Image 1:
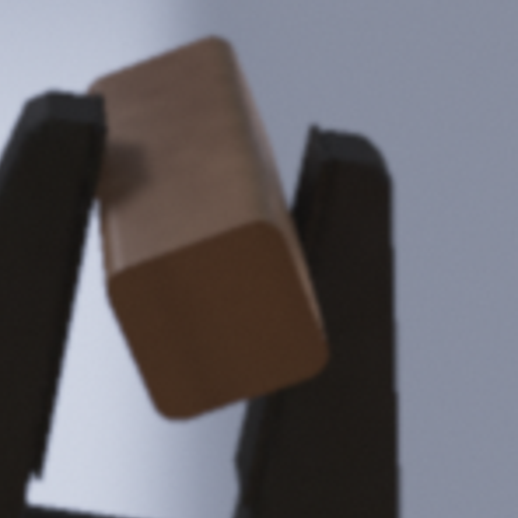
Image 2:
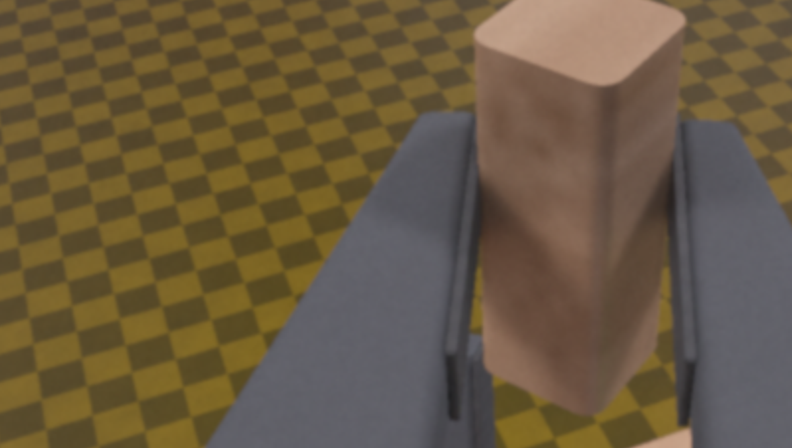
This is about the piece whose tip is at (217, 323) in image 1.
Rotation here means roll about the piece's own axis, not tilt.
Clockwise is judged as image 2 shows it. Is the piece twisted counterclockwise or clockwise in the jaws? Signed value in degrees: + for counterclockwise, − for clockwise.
-31
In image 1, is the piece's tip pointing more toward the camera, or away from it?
toward
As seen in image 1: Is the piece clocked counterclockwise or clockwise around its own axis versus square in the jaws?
counterclockwise
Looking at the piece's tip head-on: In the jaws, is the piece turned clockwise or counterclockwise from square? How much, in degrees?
31° counterclockwise
